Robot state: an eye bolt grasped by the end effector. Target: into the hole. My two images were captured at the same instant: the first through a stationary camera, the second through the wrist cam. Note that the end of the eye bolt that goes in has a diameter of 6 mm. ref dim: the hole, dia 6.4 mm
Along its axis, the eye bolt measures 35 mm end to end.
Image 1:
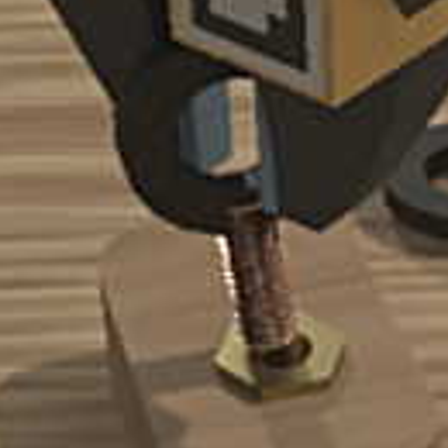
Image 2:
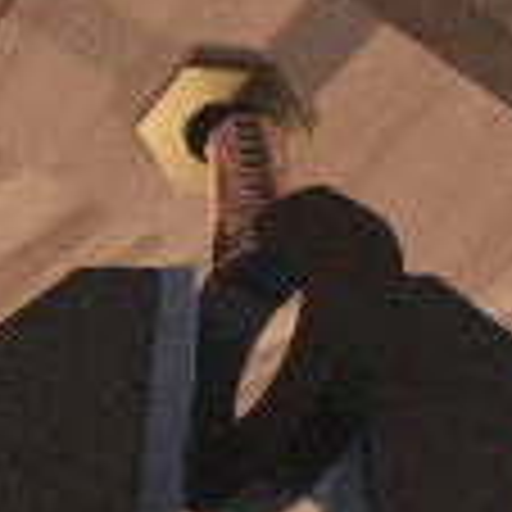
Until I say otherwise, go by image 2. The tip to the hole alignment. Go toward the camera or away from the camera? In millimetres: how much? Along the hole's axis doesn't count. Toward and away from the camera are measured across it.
away, 0.1 mm

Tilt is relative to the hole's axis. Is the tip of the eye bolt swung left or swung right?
It's swung left.

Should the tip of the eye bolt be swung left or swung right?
It should be swung right.

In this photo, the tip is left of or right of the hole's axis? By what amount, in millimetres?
right, 1.6 mm

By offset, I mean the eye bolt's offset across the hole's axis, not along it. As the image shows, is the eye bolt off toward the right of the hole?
Yes

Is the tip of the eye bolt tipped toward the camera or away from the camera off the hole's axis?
away
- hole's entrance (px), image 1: (280, 348)
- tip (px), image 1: (267, 333)
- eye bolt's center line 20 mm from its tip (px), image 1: (237, 163)
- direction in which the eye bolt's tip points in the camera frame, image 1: [0.08, 0.76, 0.65]
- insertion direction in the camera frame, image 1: [-0.01, 0.76, 0.65]
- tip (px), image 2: (245, 144)
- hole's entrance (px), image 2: (225, 135)
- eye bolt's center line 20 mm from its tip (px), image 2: (262, 312)
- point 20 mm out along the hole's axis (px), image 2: (214, 311)
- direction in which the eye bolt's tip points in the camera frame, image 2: [-0.07, -0.66, 0.75]
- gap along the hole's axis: 1.3 mm
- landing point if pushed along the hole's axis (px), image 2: (245, 135)
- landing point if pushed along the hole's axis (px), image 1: (268, 343)

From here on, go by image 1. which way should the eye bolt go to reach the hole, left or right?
right

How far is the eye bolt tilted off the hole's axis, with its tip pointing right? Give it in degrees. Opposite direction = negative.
5.4

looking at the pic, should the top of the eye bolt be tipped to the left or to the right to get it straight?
right
